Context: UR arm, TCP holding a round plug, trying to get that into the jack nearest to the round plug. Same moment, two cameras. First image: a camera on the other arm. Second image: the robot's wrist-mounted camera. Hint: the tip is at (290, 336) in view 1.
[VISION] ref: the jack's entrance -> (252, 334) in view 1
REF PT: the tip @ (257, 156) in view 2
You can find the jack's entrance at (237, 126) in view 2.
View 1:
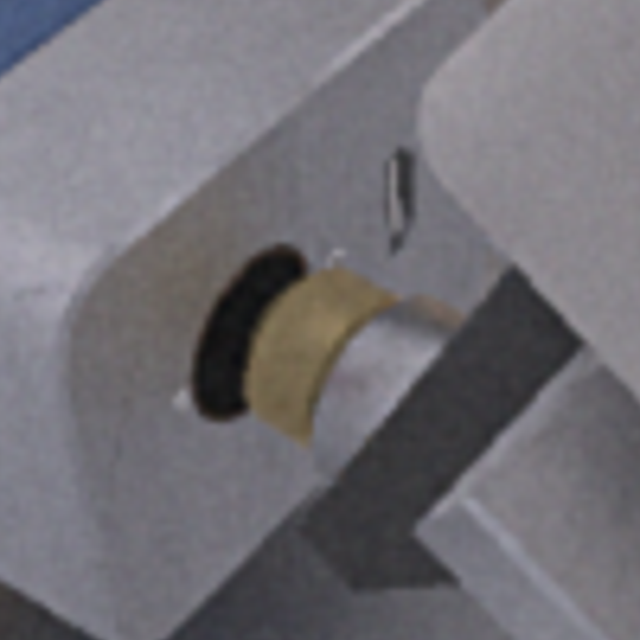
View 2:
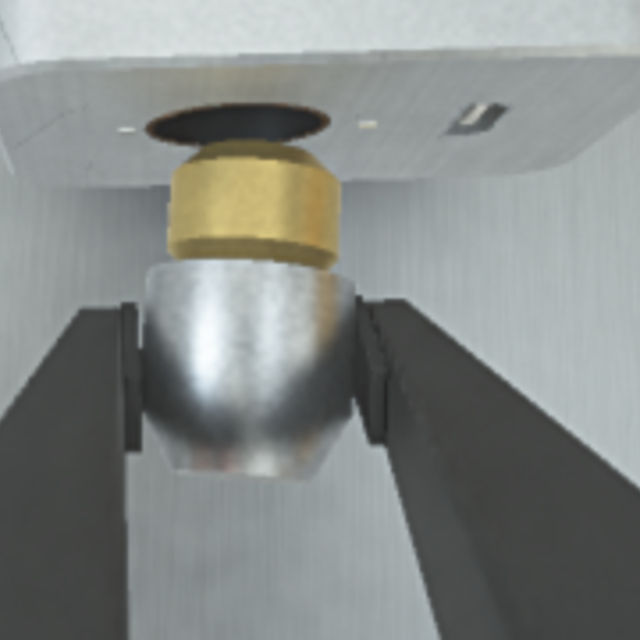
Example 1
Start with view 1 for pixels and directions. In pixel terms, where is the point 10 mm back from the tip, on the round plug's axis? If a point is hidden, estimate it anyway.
(358, 376)
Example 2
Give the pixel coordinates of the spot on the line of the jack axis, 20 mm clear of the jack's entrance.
(404, 410)
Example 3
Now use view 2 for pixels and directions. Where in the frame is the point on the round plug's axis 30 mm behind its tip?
(243, 431)
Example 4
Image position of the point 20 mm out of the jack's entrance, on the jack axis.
(246, 305)
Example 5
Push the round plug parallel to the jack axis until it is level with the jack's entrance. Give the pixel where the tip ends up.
(255, 125)
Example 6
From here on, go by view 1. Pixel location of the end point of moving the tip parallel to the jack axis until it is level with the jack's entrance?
(264, 323)
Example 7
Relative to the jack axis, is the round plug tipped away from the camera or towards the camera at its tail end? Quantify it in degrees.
towards, 5.5 degrees
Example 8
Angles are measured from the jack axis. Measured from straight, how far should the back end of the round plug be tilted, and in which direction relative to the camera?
5.5°, away from the camera
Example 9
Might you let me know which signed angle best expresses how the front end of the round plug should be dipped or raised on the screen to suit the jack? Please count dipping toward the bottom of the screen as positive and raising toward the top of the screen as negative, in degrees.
+3.5°
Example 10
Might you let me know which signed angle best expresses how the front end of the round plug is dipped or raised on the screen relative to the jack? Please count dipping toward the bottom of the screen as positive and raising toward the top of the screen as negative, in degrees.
-3.5°
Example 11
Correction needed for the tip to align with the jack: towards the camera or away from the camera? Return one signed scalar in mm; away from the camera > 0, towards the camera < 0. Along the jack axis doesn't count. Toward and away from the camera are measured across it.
-1.3
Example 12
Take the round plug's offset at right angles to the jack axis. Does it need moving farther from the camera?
No.
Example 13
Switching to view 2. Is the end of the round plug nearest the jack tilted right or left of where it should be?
right
